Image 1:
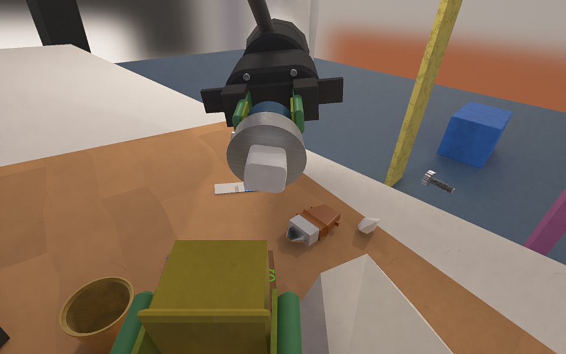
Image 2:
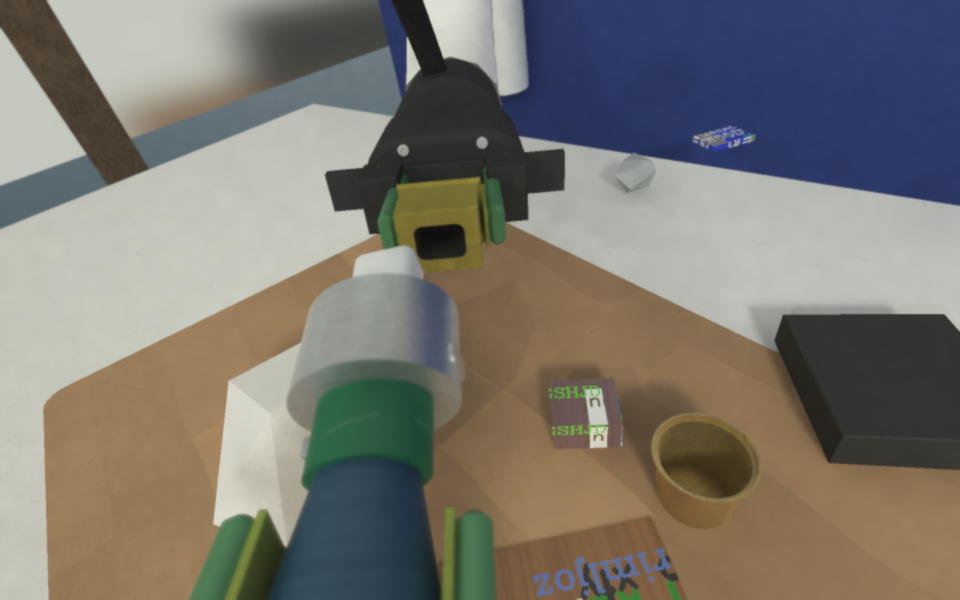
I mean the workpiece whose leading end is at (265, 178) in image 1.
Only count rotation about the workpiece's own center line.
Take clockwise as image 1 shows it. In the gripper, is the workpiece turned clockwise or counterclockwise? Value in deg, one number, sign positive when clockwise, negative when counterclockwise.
13
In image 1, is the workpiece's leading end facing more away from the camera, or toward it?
Toward
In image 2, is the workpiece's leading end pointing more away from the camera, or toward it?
Away
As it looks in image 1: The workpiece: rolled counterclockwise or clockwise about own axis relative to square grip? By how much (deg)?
13 degrees clockwise
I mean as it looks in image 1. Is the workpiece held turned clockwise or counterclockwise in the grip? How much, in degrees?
13 degrees clockwise
